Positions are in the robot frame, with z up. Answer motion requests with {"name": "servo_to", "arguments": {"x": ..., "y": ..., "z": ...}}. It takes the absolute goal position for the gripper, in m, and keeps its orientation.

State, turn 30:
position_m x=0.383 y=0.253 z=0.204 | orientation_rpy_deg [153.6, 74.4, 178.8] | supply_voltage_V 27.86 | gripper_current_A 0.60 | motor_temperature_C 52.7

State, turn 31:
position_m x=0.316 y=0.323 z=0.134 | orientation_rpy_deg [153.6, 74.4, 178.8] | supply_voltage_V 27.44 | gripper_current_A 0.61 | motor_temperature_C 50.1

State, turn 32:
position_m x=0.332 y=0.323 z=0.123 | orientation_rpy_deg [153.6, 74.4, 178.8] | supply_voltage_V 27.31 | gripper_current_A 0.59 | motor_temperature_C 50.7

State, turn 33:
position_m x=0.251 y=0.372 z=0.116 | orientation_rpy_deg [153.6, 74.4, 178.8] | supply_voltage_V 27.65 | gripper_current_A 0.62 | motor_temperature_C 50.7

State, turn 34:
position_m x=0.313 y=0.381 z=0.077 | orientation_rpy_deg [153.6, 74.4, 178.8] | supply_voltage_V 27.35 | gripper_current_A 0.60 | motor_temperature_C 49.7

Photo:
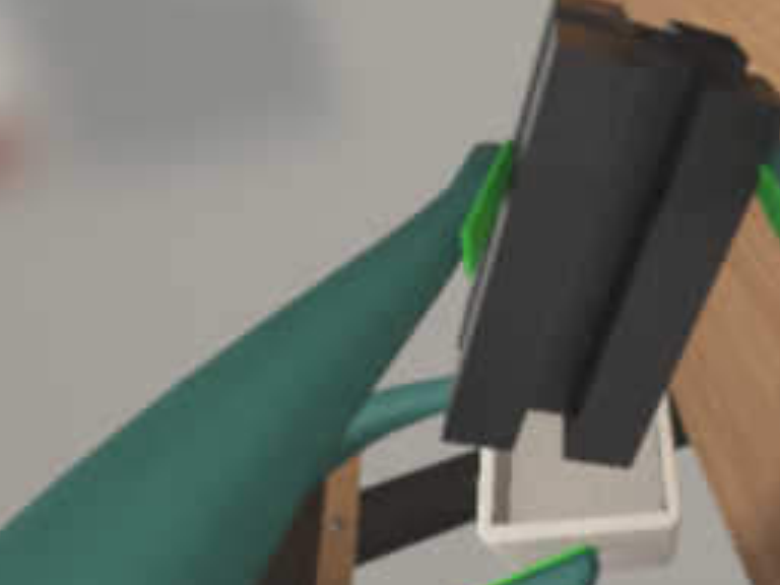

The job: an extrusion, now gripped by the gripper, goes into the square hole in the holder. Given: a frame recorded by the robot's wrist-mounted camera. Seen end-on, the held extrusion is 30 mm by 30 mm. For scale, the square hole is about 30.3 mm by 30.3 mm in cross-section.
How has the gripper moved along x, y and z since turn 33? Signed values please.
x=0.062 y=0.009 z=-0.039
